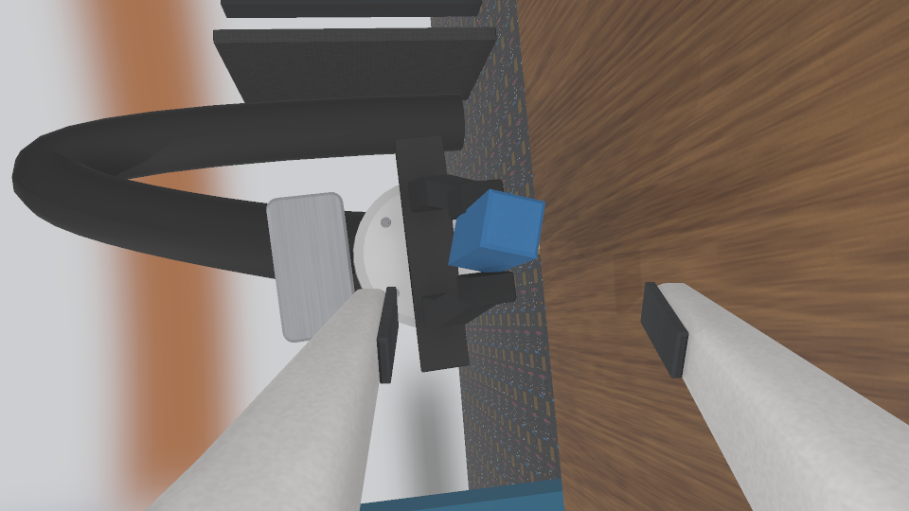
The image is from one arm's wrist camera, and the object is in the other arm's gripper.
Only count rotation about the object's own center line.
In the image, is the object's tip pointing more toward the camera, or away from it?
toward
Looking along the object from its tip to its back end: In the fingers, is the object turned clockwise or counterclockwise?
clockwise
